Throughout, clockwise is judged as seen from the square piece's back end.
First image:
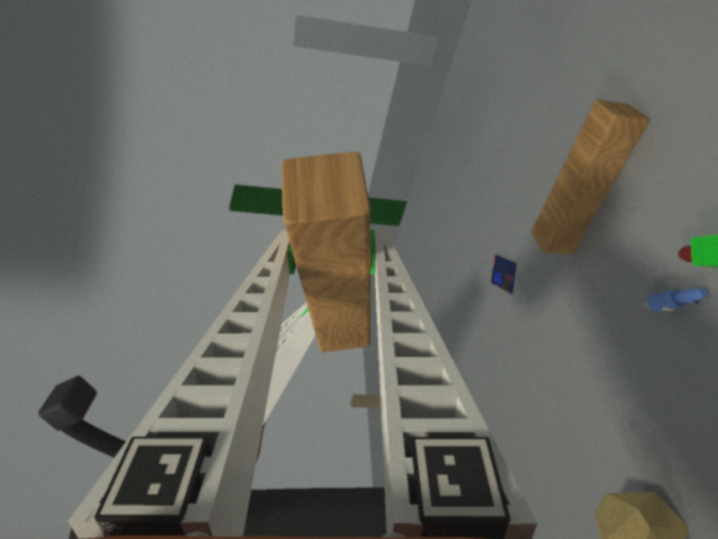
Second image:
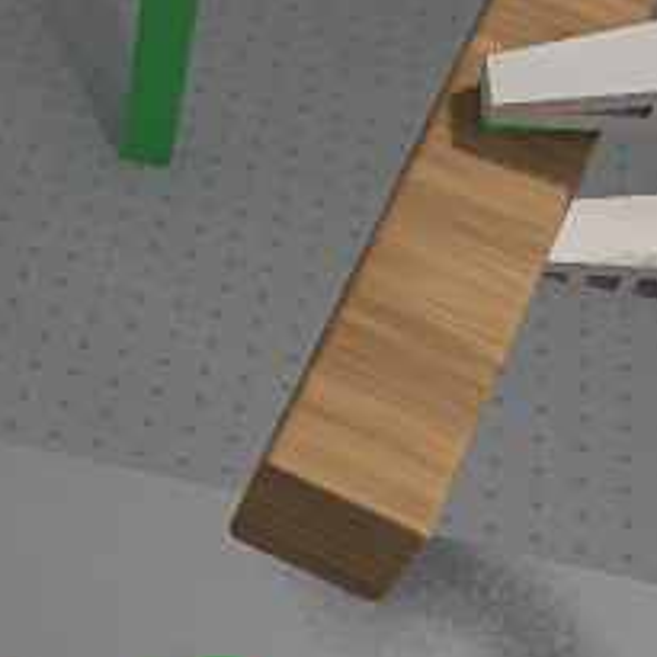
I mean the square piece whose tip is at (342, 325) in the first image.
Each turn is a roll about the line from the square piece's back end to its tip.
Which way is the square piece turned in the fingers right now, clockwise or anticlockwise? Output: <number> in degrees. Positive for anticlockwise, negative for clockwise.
7

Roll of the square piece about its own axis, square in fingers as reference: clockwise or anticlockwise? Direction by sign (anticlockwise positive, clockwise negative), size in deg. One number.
7
